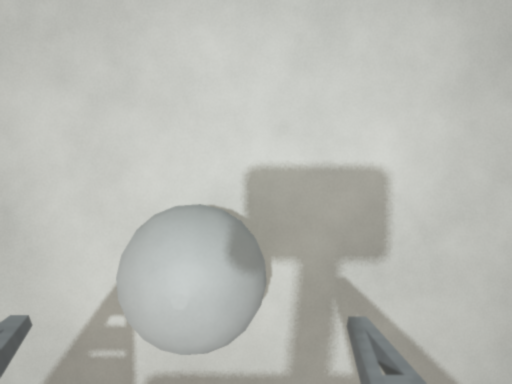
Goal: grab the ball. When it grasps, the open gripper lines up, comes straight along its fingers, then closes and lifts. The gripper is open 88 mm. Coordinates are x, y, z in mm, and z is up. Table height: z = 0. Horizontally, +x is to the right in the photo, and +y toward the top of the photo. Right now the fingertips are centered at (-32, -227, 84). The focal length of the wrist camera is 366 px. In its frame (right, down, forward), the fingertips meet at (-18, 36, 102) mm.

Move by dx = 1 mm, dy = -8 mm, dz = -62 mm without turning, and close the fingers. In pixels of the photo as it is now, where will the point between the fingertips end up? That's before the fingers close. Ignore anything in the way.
(216, 283)

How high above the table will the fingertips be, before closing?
22 mm

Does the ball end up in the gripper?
Yes

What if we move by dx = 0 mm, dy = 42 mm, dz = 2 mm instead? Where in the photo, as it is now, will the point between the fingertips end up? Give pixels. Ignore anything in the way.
(186, 170)

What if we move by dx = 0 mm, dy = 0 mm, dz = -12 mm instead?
(196, 305)

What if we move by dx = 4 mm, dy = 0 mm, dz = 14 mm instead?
(195, 344)

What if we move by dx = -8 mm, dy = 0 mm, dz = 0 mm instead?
(161, 320)
